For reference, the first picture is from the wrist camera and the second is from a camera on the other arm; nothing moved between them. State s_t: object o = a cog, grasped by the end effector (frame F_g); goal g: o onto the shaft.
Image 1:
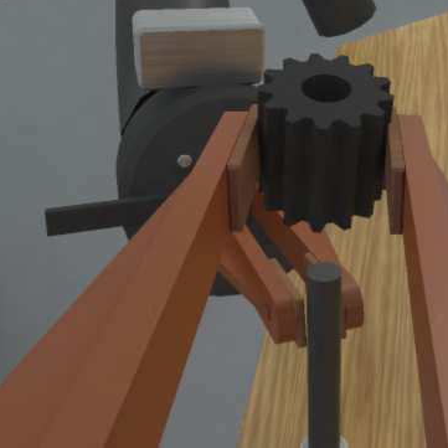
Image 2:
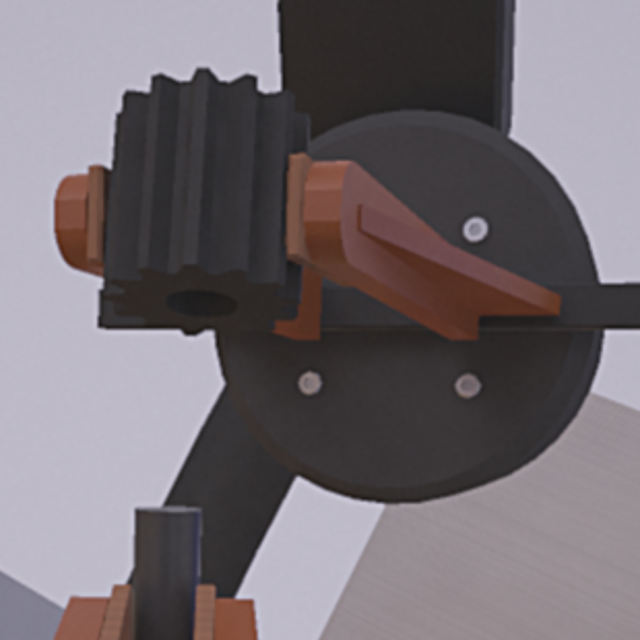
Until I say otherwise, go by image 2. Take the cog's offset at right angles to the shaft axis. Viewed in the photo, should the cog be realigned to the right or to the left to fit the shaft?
Left

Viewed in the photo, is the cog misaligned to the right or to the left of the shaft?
Right

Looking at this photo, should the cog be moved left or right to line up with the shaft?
It should be moved left.

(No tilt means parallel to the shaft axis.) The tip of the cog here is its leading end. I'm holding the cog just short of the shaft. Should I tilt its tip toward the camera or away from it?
Away from the camera.

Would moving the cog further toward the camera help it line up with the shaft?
Yes

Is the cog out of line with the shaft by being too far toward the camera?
No

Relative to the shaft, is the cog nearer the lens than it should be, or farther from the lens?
Farther

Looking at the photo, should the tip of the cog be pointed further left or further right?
It should be pointed further right.

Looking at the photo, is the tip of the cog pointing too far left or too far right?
It's pointing too far left.
